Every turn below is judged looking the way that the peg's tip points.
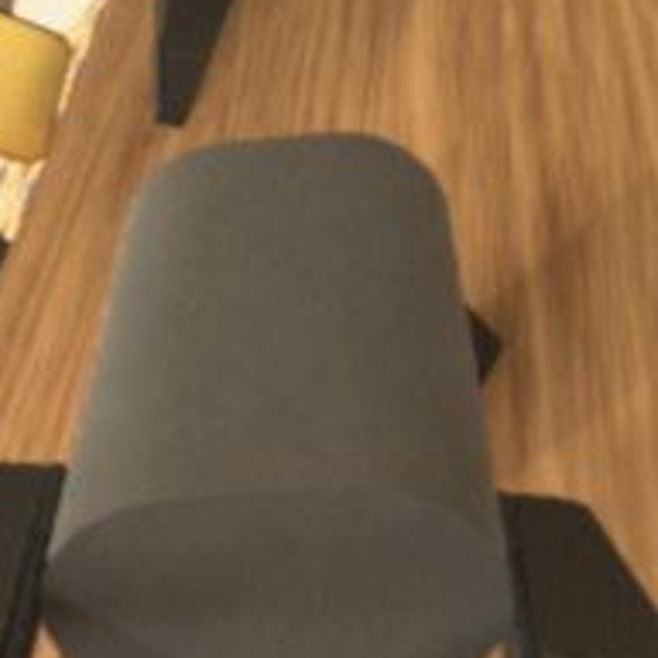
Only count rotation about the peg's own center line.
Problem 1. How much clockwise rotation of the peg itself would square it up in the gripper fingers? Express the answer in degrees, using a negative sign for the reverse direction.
9.7

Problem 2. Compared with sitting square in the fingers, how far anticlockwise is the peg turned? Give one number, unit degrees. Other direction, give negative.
9.7
